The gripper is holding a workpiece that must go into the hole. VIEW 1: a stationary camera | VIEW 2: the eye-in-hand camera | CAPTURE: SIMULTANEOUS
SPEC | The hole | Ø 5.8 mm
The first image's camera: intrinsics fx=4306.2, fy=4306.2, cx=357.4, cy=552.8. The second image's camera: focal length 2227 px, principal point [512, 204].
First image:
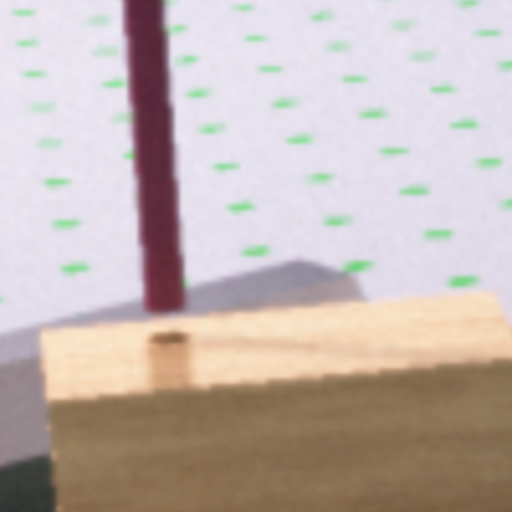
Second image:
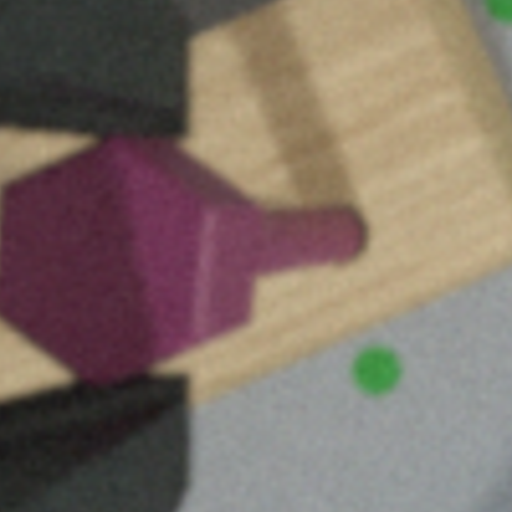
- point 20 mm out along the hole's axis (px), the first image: [156, 183]
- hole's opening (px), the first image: [169, 337]
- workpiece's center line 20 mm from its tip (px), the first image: [154, 152]
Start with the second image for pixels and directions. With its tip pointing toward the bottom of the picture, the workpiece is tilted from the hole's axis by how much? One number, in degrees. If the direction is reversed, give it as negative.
-1
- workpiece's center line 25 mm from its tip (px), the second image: [268, 241]
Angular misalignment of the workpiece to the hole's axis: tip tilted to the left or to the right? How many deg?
right, 1°
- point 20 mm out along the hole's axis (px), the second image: [292, 237]
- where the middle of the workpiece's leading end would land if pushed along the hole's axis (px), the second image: [341, 234]
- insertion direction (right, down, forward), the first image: [0.07, 0.94, 0.33]
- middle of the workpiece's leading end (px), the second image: [333, 234]
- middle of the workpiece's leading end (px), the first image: [165, 308]
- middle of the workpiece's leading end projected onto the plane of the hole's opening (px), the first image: [167, 337]
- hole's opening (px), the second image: [338, 233]
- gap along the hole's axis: 3.8 mm
